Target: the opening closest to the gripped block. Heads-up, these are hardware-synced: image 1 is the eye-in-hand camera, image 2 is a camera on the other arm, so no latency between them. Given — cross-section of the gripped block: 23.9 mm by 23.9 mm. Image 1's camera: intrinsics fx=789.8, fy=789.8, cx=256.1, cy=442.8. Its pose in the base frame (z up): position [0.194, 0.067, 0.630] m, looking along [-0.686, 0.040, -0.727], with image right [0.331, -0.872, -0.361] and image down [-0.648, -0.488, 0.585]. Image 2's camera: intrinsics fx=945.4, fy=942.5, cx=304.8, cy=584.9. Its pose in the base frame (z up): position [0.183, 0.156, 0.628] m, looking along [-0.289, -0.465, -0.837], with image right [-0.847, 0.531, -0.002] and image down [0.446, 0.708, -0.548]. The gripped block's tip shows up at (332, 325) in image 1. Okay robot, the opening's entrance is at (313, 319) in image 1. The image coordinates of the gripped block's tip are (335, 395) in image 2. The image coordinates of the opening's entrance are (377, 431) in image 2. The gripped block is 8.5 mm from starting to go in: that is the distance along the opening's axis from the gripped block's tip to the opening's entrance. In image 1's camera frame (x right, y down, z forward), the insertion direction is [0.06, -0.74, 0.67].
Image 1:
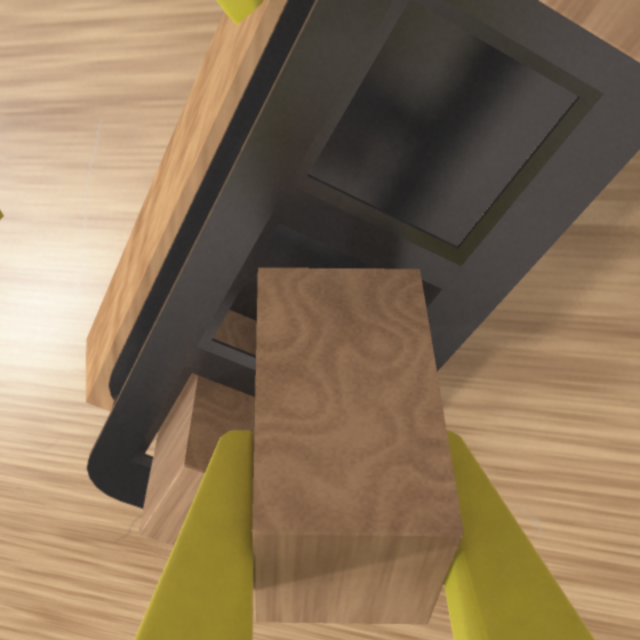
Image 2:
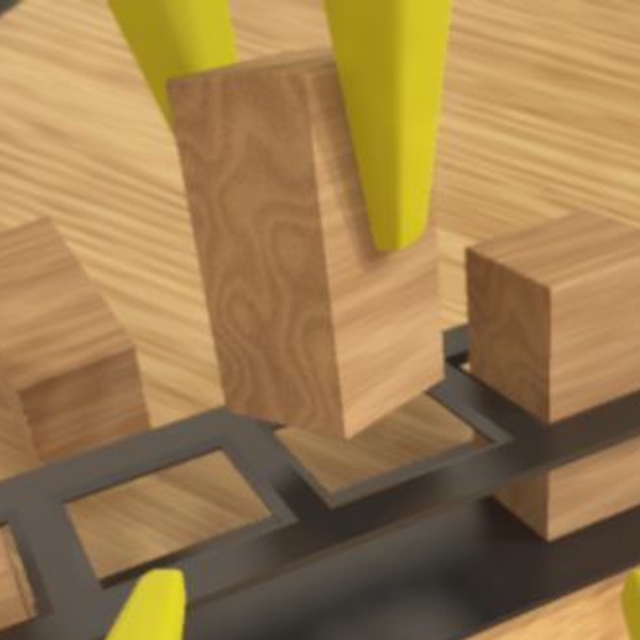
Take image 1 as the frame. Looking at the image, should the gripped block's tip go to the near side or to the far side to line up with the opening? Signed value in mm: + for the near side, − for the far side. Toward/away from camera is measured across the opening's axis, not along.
-5.5
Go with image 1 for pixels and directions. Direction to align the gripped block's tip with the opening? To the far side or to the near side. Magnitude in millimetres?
far side, 5.5 mm
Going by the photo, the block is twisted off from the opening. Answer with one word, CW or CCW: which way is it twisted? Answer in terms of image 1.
CCW
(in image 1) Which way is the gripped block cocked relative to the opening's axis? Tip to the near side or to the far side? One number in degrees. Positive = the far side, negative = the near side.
-5
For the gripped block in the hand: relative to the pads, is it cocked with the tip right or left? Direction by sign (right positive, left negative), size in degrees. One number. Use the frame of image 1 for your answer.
1
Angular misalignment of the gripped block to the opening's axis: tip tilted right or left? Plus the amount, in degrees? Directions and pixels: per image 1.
left, 2°
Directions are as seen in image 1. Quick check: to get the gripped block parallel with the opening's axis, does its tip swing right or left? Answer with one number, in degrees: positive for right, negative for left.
2
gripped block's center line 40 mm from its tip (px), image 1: (346, 543)
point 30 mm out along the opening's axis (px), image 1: (311, 448)
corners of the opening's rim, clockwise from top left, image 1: (279, 226), (425, 293), (342, 395), (210, 343)
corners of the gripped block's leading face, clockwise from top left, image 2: (226, 411), (325, 358), (444, 379), (346, 441)
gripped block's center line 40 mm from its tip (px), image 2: (301, 109)
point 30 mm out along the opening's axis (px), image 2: (356, 245)
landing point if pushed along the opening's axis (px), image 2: (341, 443)
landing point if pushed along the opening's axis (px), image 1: (332, 293)
